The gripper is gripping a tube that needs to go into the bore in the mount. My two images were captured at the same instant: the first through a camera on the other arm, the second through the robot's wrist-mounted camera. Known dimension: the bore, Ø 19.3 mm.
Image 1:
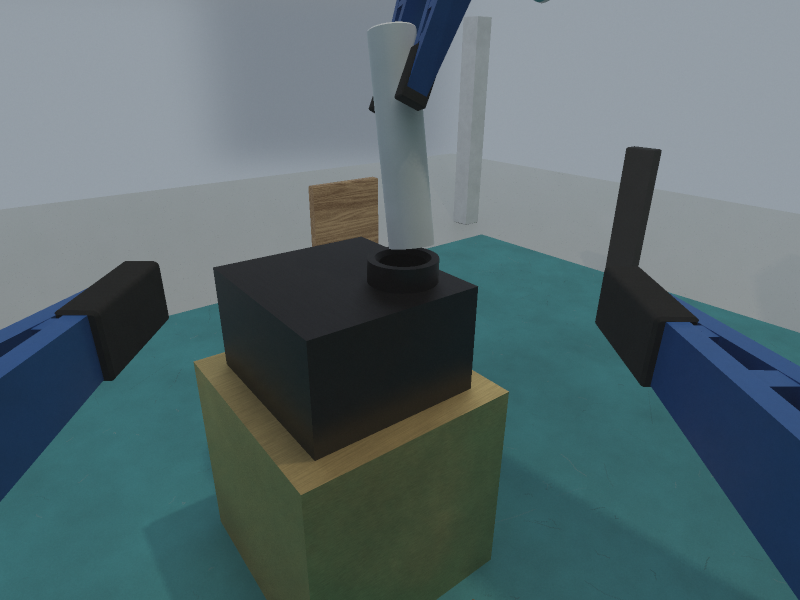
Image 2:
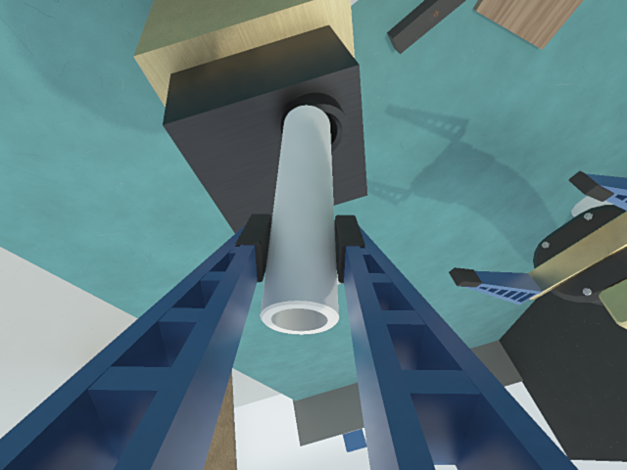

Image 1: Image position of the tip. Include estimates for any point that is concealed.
[411, 246]
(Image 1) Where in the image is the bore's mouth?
[402, 257]
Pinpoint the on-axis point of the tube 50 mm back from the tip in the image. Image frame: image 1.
[399, 120]
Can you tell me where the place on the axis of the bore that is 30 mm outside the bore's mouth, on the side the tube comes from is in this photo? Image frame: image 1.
[403, 182]
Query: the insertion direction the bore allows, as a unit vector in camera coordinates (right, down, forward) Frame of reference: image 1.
[-0.01, 0.91, 0.40]
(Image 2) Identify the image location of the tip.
[307, 127]
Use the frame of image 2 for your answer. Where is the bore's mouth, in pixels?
[317, 136]
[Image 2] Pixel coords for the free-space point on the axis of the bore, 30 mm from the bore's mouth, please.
[335, 181]
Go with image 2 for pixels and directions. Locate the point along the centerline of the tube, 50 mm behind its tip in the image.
[303, 217]
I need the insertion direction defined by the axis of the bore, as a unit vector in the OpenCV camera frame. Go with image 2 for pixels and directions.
[-0.22, -0.76, 0.61]
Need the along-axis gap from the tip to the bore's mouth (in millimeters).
2.3 mm
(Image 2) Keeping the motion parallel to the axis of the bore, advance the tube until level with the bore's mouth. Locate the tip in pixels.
[305, 124]
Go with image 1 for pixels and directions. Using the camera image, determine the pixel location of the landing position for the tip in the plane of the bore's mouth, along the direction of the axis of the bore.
[411, 251]
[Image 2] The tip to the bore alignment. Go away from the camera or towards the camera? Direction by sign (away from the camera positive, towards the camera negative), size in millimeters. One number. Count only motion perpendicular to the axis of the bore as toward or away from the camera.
+7.8
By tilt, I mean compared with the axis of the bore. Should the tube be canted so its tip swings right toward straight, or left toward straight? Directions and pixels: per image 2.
Left
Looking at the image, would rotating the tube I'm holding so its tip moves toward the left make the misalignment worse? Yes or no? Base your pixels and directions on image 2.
No
